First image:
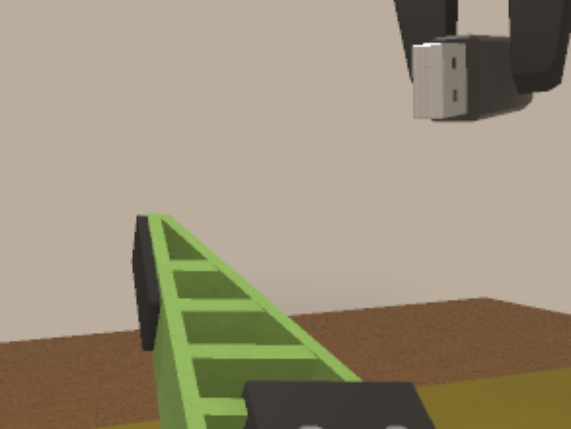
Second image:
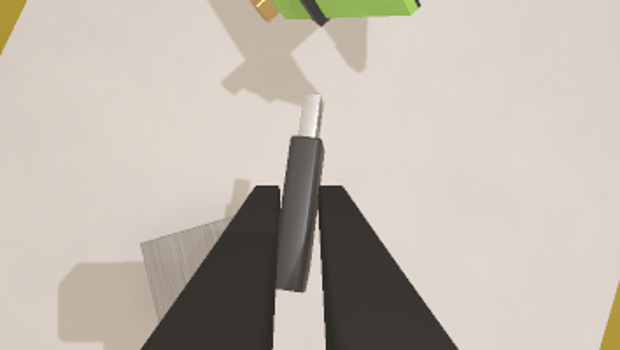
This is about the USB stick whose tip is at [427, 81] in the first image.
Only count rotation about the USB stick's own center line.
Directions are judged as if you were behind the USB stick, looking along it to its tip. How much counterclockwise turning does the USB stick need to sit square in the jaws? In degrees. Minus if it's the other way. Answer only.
-5
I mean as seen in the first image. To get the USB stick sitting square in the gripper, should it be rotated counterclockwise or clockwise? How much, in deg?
5 degrees counterclockwise
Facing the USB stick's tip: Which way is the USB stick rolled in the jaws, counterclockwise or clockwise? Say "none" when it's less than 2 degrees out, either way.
Clockwise
